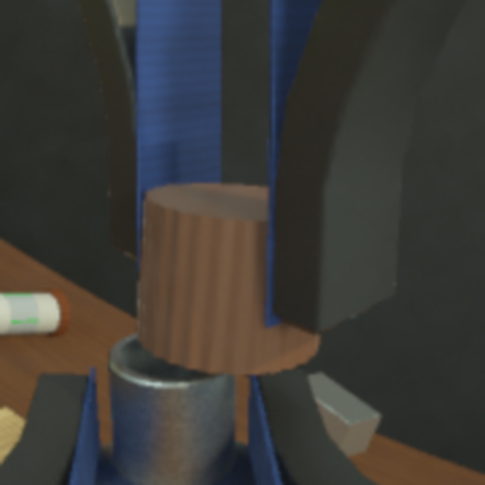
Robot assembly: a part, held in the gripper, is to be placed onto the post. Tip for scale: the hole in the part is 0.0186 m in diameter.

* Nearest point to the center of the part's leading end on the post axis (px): (171, 344)
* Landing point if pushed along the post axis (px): (227, 347)
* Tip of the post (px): (172, 353)
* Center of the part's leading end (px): (227, 338)
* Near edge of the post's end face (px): (169, 384)
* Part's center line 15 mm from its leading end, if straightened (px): (227, 235)
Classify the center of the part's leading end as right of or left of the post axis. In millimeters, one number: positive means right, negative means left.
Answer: 7.3
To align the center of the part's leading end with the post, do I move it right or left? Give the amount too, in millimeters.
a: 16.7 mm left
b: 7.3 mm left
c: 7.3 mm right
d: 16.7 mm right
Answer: b
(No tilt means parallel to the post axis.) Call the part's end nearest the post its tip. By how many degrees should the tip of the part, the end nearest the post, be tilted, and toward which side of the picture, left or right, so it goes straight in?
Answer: 4° to the right
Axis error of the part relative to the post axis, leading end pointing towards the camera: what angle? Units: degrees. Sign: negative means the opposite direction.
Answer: 4
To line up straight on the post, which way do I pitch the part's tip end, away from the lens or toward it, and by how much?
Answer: Away from the lens, 4°
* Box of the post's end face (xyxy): [107, 327, 236, 384]
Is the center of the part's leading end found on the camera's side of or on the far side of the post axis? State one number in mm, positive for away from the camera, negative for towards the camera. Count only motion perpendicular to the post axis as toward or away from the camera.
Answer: 1.9
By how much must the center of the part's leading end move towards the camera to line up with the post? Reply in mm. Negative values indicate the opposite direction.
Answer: 1.9
